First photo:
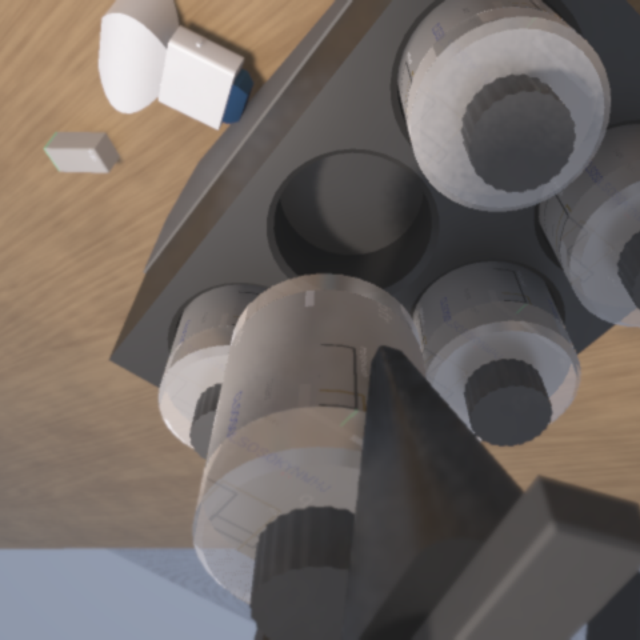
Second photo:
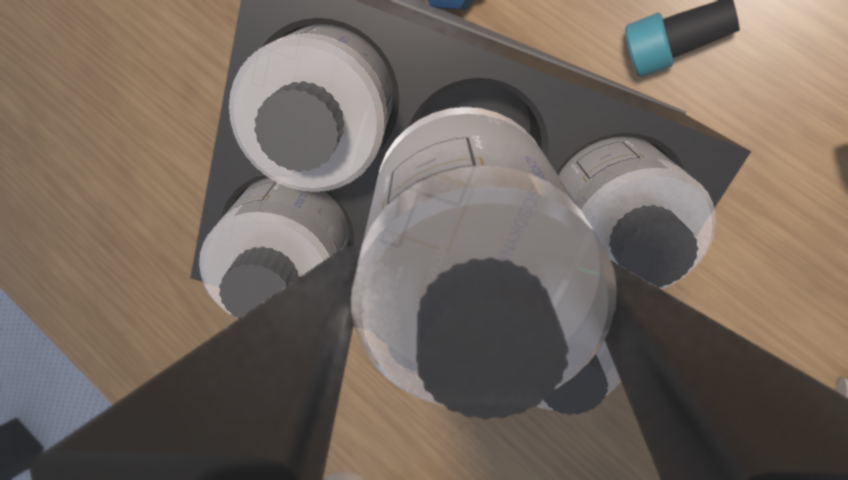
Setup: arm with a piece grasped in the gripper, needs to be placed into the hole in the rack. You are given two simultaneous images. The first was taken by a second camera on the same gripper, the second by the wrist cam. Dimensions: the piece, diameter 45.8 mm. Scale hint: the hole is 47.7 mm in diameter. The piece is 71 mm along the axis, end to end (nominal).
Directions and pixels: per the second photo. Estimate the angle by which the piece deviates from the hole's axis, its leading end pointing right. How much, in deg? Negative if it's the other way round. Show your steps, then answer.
Leading end at [462, 191]
50 mm back along its center line: [479, 289]
If it were straight, that would be at [475, 289]
The difference has a component of 3.8 px right
At about 5.42 px/mm, that's 3.8 / 5.42 = 0.7 mm
Its rear end leans asin(0.7 / 50) = 1° that way, so its leading end points left
Answer: -1
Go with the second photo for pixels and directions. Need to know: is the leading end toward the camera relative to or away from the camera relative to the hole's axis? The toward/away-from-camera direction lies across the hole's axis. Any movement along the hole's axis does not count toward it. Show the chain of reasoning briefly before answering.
The second photo: leading end at [462, 191], hole at [475, 151]
The first photo: leading end at [326, 350], hole at [352, 231]
Let g be the gap along the axis, d the offset away from the second photo's camera, and s the offset to the right in the second photo
s ≈ -6.3 mm
In the second photo it looks 9.3 mm out along the axis: 0.31 g + 0.95 d + 0.05 s = 9.3
In the first photo it looks 28.6 mm out along the axis: 0.46 g + 0.15 d - 0.87 s = 28.6
Solving: g = 52.6 mm, d = -7.0 mm
Answer: Toward
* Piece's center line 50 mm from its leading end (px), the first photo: [322, 510]
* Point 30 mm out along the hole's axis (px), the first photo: [354, 284]
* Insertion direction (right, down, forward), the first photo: [0.00, -0.57, 0.82]
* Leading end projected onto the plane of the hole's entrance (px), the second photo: [455, 137]
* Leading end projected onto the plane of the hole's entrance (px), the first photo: [328, 247]
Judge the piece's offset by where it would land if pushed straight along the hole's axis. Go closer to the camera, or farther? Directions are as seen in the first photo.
Closer.
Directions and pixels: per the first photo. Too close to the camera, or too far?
Too far.
